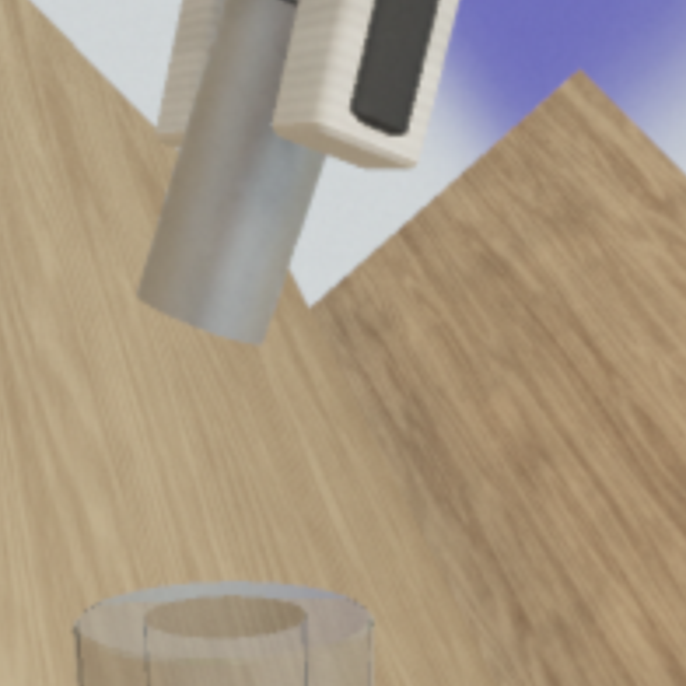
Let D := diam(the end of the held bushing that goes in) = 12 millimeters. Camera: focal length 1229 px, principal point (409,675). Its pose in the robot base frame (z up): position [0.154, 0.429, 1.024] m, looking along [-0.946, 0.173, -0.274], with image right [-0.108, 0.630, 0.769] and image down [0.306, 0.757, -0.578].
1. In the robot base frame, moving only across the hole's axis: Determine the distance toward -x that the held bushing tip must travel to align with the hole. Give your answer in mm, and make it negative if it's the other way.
-16

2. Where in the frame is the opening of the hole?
(225,615)

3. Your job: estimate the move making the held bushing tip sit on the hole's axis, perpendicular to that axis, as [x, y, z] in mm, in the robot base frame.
[16.4, 3.7, 4.4]

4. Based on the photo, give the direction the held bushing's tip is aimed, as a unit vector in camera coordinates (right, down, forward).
[-0.37, 0.87, 0.34]

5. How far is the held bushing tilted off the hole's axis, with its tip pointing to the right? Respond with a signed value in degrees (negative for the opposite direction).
-20

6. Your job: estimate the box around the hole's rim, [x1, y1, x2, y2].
[143, 595, 306, 638]

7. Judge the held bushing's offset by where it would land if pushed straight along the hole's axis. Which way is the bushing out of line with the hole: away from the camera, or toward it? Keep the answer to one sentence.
It is out of line away from the camera.

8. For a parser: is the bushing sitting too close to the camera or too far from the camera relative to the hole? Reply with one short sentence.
It is too far from the camera.

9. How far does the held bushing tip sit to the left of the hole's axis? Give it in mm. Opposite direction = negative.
1

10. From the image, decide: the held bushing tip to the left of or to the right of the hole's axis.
Left

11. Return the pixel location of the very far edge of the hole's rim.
(224,595)

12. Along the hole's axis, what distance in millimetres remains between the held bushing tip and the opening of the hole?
23 mm

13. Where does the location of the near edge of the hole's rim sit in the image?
(226,638)

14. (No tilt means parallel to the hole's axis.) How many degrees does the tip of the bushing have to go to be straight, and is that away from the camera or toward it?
7°, toward the camera

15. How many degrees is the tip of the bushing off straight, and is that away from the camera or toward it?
7°, away from the camera

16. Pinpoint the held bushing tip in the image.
(200,318)

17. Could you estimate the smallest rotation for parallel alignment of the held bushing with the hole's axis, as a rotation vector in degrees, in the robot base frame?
[21, -1, -1]

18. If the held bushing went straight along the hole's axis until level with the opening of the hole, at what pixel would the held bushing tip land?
(209,568)

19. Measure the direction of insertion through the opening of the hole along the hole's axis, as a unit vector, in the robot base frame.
[0.00, 0.76, -0.65]

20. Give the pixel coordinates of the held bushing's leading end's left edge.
(135,294)
